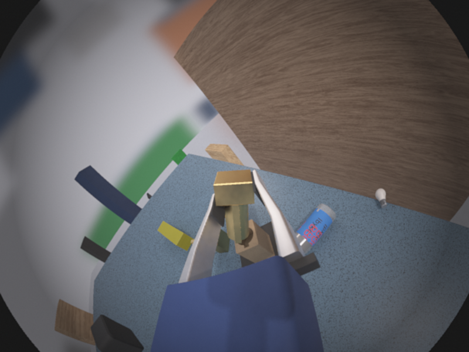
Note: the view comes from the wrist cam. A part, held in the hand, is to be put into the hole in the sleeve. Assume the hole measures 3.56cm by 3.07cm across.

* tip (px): (238, 233)
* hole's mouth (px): (244, 236)
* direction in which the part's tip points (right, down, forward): [0.07, 0.93, 0.35]
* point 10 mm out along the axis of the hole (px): (241, 233)
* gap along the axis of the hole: 23.0 mm
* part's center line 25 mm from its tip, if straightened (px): (228, 226)
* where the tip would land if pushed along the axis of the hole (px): (246, 239)
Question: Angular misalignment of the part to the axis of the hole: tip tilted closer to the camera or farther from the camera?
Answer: farther
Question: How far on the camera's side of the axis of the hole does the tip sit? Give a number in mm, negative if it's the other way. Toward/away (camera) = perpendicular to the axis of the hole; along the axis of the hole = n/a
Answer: 7.4
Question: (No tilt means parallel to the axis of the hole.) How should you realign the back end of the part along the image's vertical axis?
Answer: Tilt it down
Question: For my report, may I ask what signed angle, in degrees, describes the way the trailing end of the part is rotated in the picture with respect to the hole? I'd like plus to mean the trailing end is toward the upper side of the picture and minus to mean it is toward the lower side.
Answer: +35°
